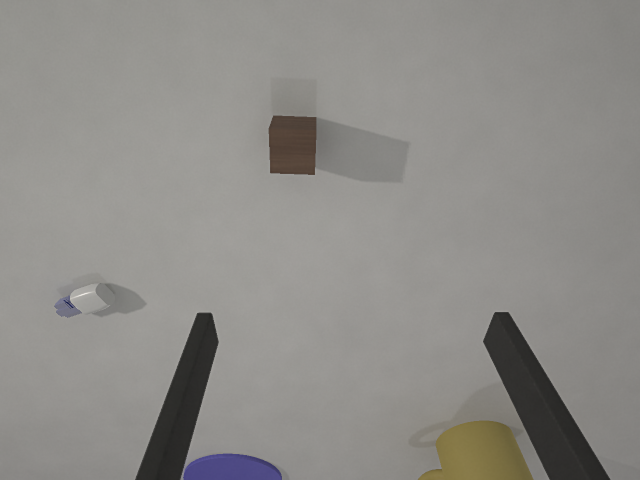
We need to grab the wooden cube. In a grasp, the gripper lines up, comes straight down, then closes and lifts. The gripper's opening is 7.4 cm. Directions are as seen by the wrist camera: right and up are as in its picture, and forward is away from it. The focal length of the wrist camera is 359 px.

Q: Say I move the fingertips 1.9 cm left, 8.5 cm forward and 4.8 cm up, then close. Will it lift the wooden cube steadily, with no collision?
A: No

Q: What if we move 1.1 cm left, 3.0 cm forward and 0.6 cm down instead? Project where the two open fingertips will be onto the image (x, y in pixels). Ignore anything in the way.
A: (210, 323) and (419, 323)

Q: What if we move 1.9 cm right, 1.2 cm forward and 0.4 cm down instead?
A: (290, 331) and (532, 331)

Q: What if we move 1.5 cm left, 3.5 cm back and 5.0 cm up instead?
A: (67, 88) and (492, 90)

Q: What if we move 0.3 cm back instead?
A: (213, 329) and (492, 329)

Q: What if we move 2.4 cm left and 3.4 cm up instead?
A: (126, 202) and (398, 203)

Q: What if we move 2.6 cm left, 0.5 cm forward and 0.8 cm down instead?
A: (129, 352) and (388, 351)

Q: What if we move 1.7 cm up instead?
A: (216, 264) and (487, 264)
